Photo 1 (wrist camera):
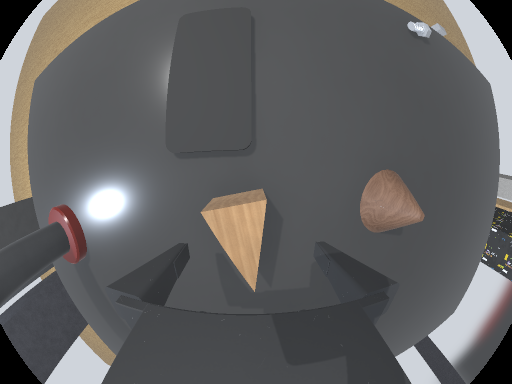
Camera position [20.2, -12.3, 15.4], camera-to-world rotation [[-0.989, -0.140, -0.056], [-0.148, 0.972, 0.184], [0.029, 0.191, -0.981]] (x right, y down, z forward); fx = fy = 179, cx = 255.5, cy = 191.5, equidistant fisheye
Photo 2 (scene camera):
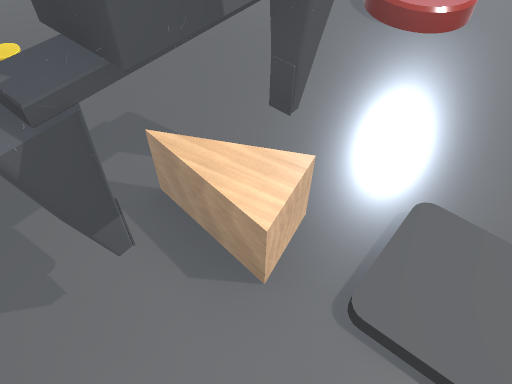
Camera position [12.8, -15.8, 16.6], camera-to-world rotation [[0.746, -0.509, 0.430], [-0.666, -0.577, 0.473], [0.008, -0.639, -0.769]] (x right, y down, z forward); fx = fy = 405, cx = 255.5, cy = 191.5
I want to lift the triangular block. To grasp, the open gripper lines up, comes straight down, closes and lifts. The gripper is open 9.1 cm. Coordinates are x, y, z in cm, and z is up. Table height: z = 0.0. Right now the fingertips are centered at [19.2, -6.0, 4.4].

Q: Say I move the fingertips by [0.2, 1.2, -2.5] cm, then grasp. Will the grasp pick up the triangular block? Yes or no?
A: Yes

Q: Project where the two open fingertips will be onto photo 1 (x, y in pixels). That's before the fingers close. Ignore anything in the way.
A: [195, 247] and [299, 246]

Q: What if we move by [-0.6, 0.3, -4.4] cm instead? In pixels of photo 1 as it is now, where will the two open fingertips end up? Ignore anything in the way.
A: [209, 231] and [304, 229]

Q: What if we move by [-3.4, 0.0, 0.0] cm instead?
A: [235, 258] and [351, 250]

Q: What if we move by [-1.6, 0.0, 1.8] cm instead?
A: [204, 268] and [343, 262]

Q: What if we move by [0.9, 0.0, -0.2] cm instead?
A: [177, 246] and [301, 247]

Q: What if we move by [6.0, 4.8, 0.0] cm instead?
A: [131, 278] and [225, 291]

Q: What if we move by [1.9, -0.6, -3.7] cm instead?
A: [182, 220] and [282, 221]

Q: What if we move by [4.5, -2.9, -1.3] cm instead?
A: [144, 199] and [259, 198]
